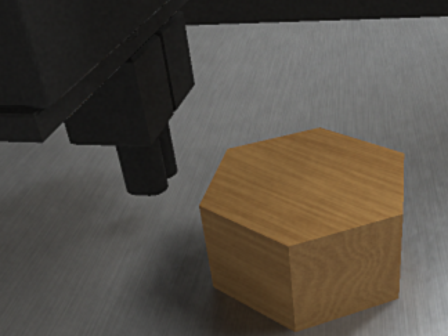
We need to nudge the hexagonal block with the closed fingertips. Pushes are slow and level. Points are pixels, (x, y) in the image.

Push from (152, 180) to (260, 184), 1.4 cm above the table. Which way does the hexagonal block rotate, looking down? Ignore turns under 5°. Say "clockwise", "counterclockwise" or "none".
clockwise

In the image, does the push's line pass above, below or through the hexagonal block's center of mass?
Above it

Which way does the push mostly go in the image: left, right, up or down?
right
